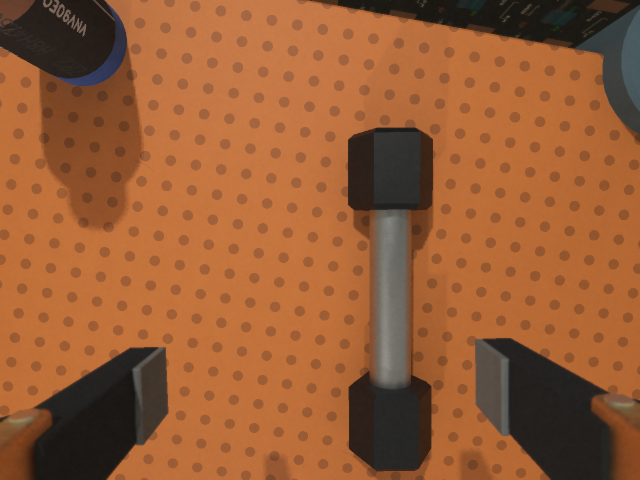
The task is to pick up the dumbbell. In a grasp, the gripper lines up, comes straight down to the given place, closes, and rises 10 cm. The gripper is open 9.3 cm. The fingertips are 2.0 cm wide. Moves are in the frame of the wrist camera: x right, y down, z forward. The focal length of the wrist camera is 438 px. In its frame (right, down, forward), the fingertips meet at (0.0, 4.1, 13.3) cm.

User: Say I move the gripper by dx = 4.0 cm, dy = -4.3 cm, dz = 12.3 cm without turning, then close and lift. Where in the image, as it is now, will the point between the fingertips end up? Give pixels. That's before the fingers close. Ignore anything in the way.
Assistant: (389, 237)

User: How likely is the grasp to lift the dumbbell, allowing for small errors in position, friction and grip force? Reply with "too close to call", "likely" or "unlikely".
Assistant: too close to call

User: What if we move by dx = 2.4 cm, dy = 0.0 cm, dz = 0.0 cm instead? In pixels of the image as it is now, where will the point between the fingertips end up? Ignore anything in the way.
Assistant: (402, 375)

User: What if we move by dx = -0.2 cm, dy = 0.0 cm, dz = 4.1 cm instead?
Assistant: (315, 343)
